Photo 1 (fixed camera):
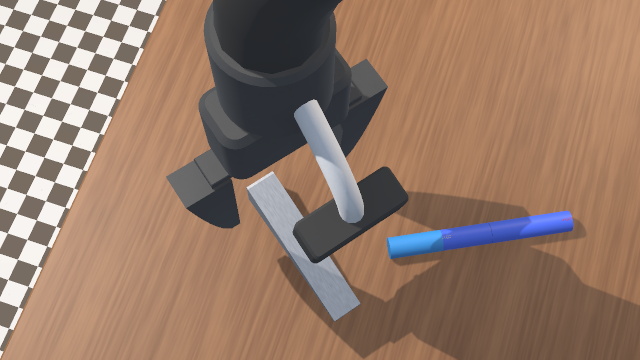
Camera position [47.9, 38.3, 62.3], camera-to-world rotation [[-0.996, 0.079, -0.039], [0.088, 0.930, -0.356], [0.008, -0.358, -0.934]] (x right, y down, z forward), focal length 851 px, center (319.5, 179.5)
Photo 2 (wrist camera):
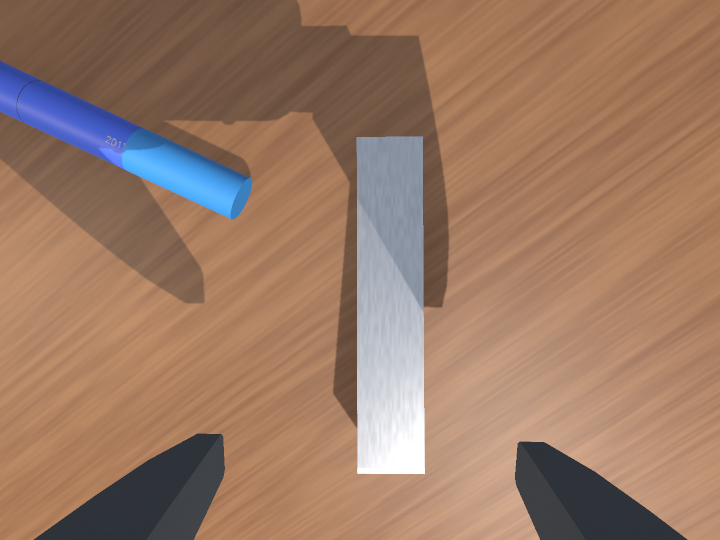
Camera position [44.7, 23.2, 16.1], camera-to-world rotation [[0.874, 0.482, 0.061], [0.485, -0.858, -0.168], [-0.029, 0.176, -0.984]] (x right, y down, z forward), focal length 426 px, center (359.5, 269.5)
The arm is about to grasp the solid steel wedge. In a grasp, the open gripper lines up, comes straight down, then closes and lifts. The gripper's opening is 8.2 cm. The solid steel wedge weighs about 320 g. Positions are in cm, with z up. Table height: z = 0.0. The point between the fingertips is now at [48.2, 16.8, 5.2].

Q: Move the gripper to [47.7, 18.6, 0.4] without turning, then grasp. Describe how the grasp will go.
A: It's held firmly, and lifts cleanly.

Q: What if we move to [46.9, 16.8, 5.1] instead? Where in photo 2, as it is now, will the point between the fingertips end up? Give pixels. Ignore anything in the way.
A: [329, 434]

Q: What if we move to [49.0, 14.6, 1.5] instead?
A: [360, 453]

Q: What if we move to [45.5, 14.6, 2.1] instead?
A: [273, 416]

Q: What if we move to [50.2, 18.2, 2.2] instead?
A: [439, 396]

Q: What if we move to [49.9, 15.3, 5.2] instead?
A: [396, 523]

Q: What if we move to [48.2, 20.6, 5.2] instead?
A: [438, 345]
